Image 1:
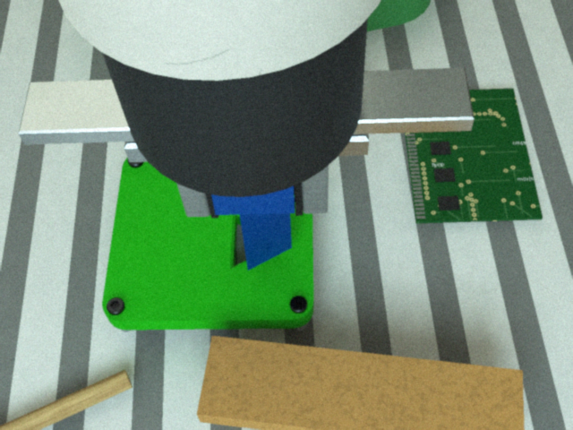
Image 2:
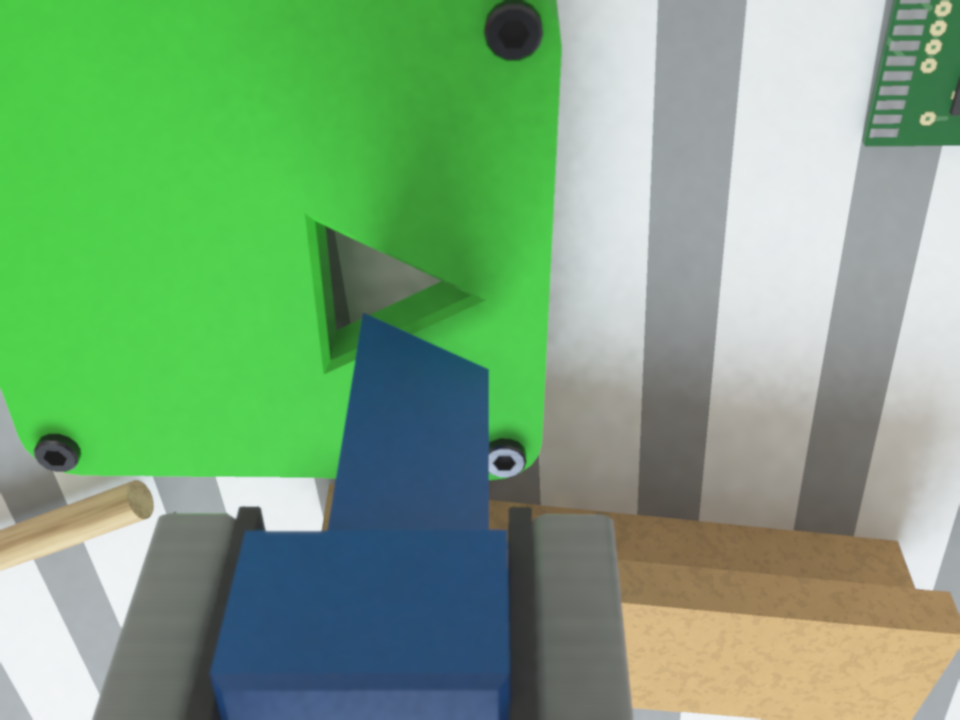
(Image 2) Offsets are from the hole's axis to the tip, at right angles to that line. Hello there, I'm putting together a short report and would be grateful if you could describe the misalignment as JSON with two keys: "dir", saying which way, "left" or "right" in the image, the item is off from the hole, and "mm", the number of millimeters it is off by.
{"dir": "right", "mm": 6.0}
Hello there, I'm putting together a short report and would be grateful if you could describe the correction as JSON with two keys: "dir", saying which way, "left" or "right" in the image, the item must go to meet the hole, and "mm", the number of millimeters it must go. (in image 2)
{"dir": "left", "mm": 6.0}
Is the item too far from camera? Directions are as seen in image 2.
Yes
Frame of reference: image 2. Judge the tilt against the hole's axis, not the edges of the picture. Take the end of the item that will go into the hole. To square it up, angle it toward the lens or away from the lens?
Toward the lens
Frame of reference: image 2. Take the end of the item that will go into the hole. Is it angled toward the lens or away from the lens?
Away from the lens
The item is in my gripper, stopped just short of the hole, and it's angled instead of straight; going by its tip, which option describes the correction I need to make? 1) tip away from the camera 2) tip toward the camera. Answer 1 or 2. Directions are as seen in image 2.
2
